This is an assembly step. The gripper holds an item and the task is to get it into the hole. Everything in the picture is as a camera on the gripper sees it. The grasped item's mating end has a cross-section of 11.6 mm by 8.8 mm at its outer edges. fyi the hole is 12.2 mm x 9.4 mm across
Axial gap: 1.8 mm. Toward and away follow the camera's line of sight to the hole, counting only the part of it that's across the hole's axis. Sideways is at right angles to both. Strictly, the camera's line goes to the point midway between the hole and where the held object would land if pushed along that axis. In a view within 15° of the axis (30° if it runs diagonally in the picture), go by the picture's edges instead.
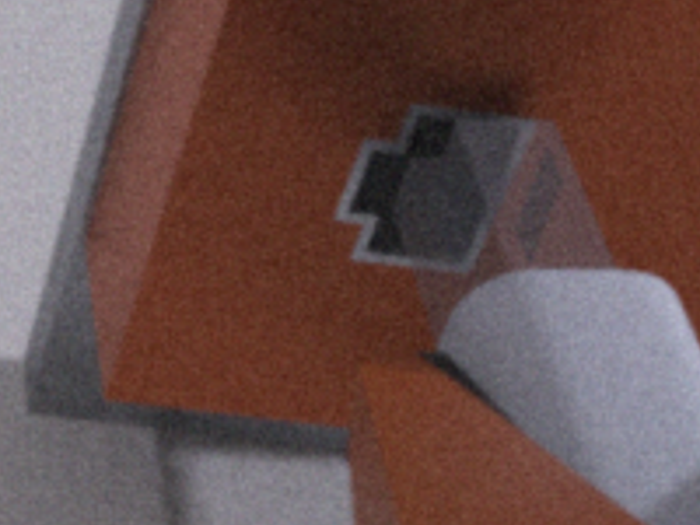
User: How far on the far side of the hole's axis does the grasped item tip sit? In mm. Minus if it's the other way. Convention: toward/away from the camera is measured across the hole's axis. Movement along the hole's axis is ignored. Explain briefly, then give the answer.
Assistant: Tip at [481, 182], hole at [441, 191]
Gap along the axis ≈ 1.8 mm
Pushed straight in, it lands at [474, 165]
Its miss has a component of 14.3 px nearer to the camera
Scale that way ≈ 11.08 px/mm
Offset = 14.3 / 11.08 = 1.3 mm
So: -1.3
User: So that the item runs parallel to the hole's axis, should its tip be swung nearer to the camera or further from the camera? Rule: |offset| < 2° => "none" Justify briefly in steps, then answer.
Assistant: If it were straight, the item would be seen about 41° from end-on
It's seen about 47° from end-on
Its back end leans 47 - 41 = 6° further from the camera, so its tip points nearer to the camera
So: Further
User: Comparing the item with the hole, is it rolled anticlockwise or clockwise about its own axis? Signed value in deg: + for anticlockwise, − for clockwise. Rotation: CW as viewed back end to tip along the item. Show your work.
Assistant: Across its tip, its midline runs from [416, 181] to [545, 182]
Matched to the hole, that would run from [418, 176] to [543, 187]
So it's rolled about 6° anticlockwise
So: +6
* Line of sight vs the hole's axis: 41°
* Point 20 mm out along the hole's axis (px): [512, 395]
